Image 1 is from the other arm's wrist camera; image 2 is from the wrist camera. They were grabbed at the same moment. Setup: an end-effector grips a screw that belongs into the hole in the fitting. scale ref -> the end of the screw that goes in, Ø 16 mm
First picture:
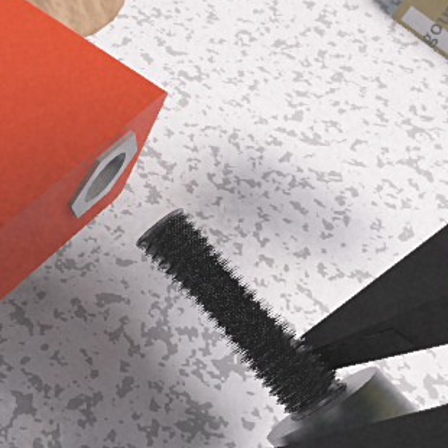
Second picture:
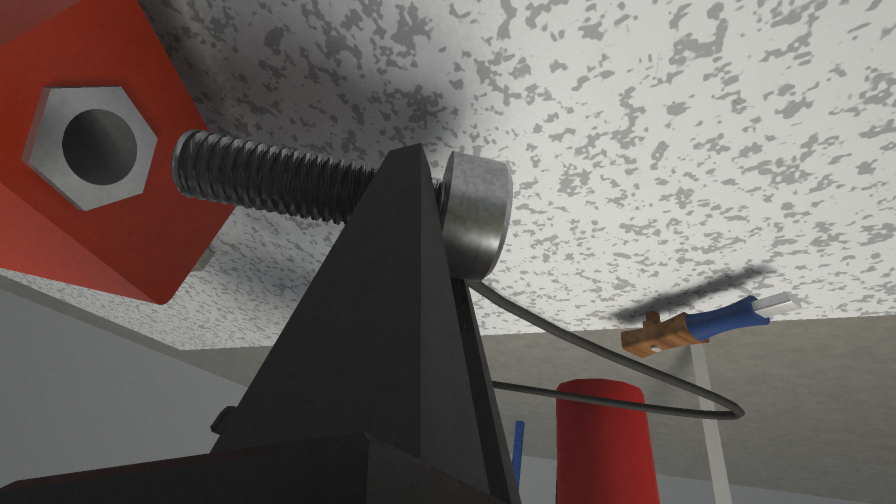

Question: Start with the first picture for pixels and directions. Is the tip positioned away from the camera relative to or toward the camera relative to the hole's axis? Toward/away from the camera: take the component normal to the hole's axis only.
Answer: away
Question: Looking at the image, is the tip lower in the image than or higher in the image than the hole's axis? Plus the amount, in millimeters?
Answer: lower, 2.0 mm
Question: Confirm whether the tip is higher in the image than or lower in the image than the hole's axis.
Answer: lower
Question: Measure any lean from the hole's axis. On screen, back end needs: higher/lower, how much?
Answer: Higher, 11°
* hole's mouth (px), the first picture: [105, 177]
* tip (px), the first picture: [158, 226]
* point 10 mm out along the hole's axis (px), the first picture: [134, 198]
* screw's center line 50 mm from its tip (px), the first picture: [295, 376]
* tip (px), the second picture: [191, 162]
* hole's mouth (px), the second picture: [103, 148]
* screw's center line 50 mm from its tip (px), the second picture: [407, 206]
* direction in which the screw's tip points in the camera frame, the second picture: [-0.97, -0.18, -0.13]
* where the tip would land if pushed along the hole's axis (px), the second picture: [112, 146]
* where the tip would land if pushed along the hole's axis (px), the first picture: [101, 183]
